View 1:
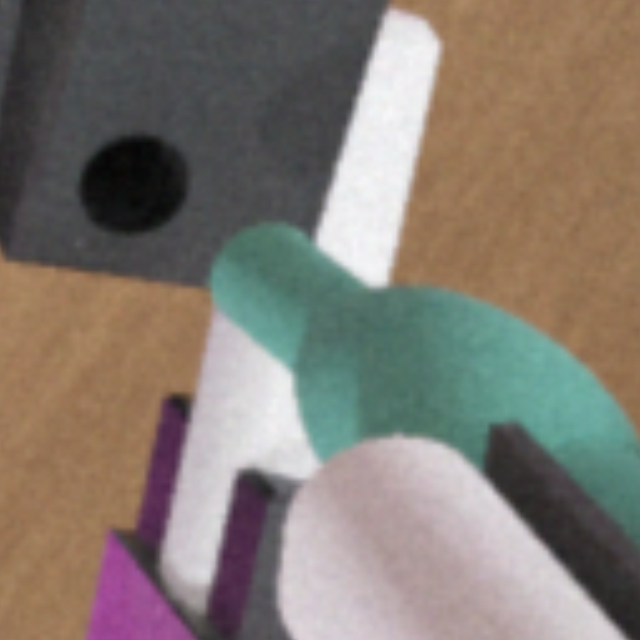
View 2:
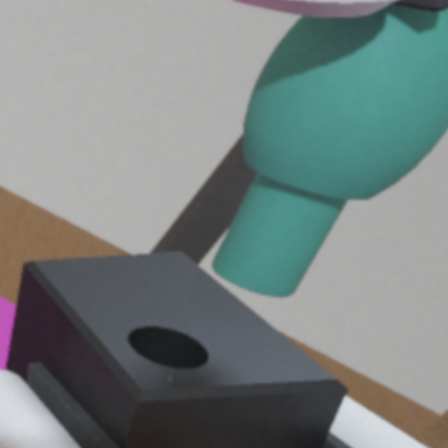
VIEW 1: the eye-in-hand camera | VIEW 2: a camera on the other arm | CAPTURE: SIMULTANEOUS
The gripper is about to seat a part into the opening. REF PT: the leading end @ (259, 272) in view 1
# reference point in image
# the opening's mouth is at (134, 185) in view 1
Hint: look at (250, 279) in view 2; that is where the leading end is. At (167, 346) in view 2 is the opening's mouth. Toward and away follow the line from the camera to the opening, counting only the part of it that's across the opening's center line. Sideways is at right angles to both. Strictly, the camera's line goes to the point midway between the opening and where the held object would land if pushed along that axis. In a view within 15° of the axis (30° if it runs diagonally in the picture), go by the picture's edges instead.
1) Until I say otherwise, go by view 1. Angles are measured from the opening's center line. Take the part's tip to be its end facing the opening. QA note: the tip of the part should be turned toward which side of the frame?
Right
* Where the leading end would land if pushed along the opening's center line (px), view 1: (209, 212)
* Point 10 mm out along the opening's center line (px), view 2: (185, 284)
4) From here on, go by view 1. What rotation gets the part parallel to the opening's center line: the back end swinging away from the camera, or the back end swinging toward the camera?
Toward
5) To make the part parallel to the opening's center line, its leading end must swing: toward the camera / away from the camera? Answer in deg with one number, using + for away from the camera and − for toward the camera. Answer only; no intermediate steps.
7.5
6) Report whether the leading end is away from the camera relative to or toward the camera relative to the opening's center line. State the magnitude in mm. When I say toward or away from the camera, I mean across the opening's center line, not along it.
Away, 6.1 mm
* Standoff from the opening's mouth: 11.2 mm
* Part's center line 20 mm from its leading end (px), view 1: (422, 403)
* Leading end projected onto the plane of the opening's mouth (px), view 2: (226, 350)
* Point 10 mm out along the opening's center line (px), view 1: (174, 237)
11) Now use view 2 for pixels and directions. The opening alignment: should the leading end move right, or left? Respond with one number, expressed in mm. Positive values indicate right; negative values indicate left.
-6.2
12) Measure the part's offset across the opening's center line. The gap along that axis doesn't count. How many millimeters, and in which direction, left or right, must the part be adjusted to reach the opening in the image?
6.2 mm, left
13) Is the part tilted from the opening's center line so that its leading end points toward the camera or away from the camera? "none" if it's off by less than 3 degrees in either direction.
Toward
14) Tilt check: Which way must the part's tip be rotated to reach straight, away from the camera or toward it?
The tip must be rotated 8.1° away from the camera.
